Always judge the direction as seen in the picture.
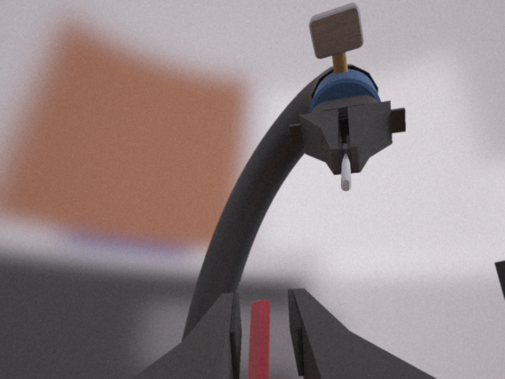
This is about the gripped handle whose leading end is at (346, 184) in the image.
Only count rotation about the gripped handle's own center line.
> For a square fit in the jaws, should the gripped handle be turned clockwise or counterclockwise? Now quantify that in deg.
6° counterclockwise
